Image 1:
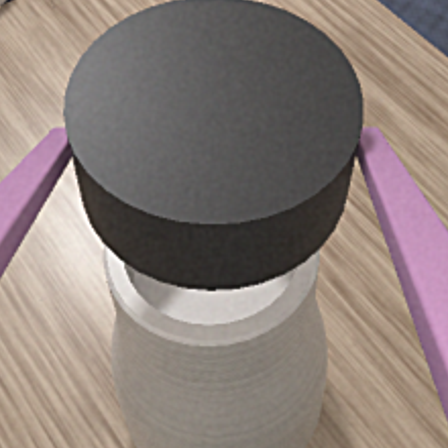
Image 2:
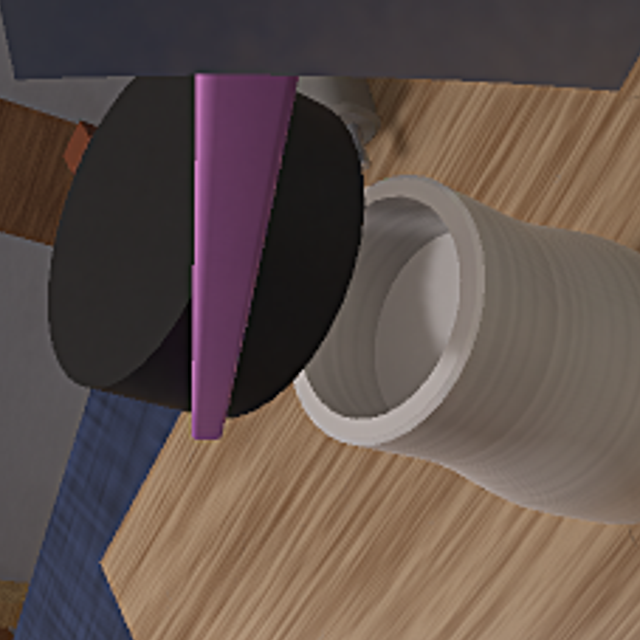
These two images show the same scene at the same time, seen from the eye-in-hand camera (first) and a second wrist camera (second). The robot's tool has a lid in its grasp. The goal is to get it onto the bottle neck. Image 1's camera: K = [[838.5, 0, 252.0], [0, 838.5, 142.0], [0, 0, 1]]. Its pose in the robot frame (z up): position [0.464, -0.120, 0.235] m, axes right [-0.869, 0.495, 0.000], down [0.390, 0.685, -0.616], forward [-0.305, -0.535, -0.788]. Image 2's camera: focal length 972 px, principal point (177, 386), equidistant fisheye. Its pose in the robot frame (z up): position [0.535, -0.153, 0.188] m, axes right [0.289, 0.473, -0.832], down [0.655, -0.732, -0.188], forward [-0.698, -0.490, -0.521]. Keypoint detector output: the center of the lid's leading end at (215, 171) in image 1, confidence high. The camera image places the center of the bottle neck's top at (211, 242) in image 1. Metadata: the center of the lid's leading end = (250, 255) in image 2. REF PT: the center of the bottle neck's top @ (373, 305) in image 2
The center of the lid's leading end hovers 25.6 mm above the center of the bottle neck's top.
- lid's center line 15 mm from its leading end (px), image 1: (214, 121)
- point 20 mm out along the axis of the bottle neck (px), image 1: (207, 188)
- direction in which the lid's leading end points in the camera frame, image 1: [-0.03, 0.62, 0.79]
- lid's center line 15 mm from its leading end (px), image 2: (167, 225)
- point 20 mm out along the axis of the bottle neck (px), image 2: (280, 274)
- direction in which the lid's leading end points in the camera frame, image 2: [0.83, 0.22, 0.51]
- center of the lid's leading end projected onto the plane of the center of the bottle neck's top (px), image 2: (372, 296)
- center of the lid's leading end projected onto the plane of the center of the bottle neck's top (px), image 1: (219, 242)
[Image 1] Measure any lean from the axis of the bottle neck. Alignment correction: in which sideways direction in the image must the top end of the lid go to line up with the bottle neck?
Left
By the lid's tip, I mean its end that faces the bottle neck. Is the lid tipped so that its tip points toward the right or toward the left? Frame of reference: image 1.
Its tip points toward the left.
